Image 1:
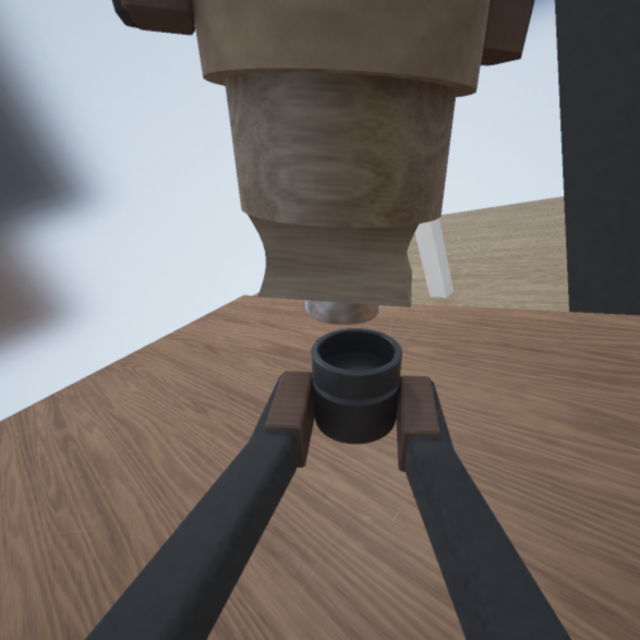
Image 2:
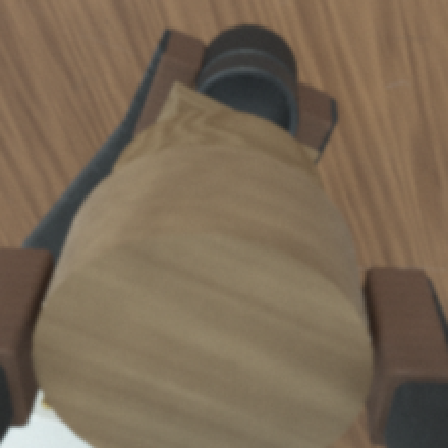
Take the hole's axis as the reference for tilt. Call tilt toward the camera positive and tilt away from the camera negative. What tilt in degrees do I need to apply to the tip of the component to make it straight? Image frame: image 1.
-4°

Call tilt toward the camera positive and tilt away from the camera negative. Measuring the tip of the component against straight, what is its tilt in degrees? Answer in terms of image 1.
+4°

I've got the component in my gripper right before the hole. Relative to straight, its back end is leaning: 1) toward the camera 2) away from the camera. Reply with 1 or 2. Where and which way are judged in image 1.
2

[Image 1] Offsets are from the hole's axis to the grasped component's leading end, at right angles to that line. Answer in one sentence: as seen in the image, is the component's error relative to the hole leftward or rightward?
Its error is leftward.

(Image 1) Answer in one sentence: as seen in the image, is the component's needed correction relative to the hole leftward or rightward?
Its needed correction is rightward.

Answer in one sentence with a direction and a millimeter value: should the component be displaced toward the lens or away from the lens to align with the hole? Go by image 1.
It should be displaced 3 mm away from the lens.

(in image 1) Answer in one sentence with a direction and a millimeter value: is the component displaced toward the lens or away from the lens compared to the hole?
It is displaced 3 mm toward the lens.

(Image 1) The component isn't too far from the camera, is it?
No, it isn't.
